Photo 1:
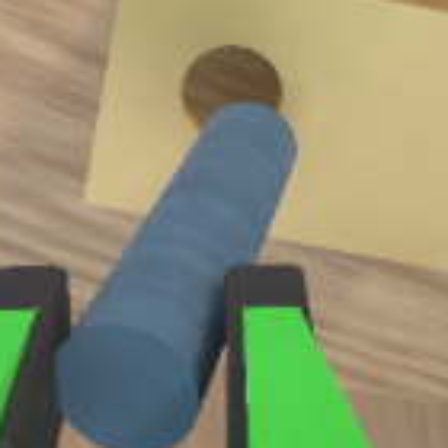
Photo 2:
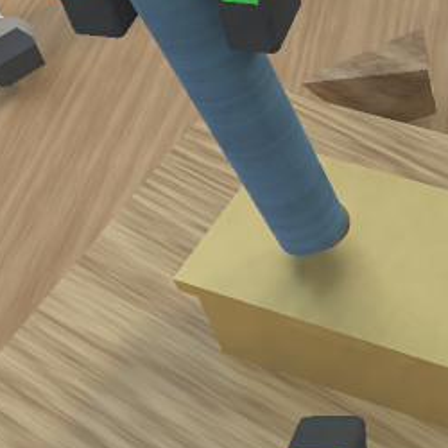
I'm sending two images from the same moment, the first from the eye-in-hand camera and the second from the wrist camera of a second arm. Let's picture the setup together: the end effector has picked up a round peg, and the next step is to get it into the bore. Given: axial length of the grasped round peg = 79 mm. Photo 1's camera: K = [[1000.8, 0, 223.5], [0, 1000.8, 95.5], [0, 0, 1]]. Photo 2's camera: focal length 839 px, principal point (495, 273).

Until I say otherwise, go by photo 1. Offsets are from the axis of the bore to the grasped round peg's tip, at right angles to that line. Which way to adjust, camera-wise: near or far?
Near.
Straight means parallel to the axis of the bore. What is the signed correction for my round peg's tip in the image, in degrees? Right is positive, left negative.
-12°
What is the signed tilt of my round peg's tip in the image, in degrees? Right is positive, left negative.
12°
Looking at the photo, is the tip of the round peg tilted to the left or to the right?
To the right.
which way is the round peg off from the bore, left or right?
right
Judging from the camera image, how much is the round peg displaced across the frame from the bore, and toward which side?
3 mm toward the right
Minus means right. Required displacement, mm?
3 mm
